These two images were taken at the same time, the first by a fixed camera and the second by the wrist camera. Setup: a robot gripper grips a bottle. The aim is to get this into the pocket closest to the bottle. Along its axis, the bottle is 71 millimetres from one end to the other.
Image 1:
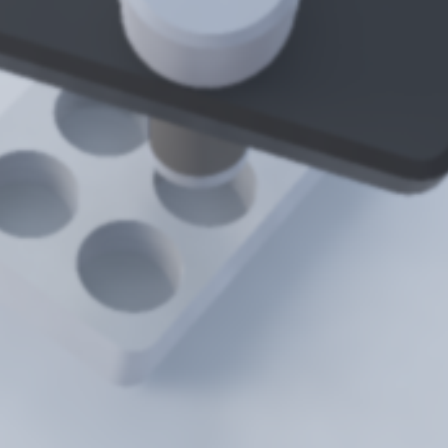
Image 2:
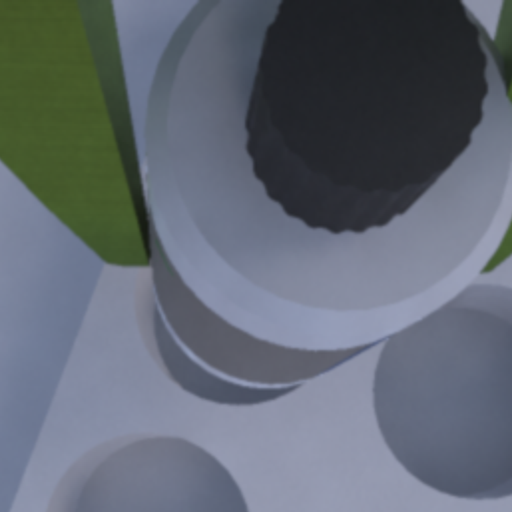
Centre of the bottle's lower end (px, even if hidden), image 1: (198, 150)
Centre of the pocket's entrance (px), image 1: (205, 182)
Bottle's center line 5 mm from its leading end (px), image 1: (198, 142)
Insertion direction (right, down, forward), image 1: [0.02, 0.54, 0.84]
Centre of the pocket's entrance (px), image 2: (239, 298)
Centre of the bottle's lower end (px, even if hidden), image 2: (265, 276)
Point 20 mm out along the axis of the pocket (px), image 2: (232, 273)
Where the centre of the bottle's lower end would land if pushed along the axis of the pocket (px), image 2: (268, 299)
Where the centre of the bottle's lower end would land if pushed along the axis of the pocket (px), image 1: (191, 178)

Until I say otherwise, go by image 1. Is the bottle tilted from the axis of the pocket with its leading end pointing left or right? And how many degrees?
8° right

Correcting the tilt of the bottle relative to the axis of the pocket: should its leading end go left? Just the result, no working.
Yes

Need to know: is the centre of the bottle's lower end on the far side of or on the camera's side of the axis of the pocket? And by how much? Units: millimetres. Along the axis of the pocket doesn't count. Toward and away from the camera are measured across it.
0.3 mm to the far side

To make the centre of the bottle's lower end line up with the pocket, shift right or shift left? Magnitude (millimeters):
5.1 mm right
